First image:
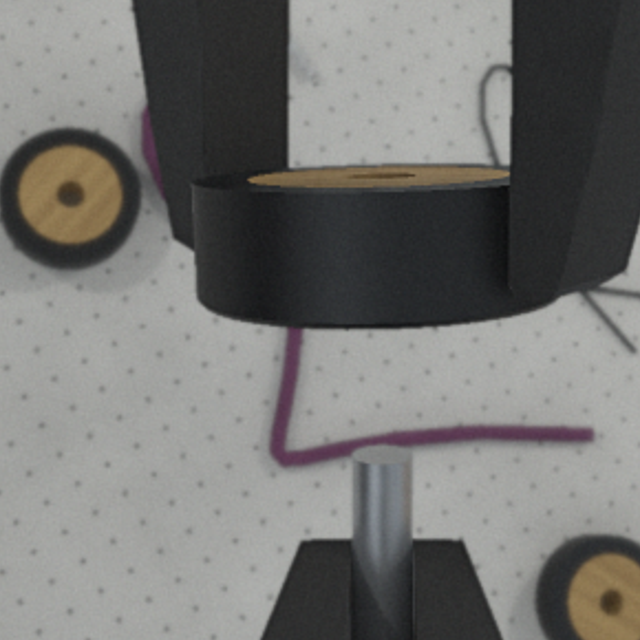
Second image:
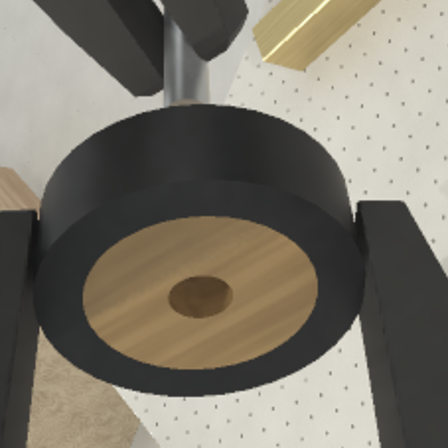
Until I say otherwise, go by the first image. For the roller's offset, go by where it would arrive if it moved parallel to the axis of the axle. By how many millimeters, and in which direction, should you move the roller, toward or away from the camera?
1.3 mm toward the camera

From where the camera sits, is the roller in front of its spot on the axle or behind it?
behind

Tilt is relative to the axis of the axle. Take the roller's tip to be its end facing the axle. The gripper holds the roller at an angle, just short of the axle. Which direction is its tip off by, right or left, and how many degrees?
Right, 2 degrees
